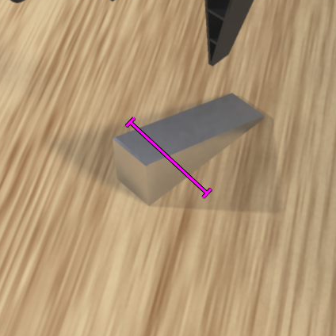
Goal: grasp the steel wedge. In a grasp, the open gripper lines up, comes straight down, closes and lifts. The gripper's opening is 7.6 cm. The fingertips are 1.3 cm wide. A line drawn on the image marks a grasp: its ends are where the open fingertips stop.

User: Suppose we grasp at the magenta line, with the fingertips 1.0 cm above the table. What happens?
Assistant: It's held firmly, and lifts cleanly.
